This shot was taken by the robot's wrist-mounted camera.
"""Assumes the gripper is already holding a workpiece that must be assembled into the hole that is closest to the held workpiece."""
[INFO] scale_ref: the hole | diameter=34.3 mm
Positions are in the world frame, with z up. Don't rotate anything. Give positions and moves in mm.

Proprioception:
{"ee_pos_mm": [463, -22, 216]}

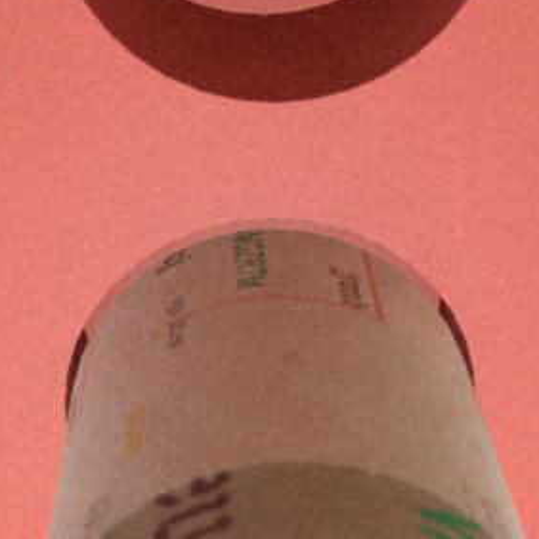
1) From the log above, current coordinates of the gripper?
[463, -22, 216]
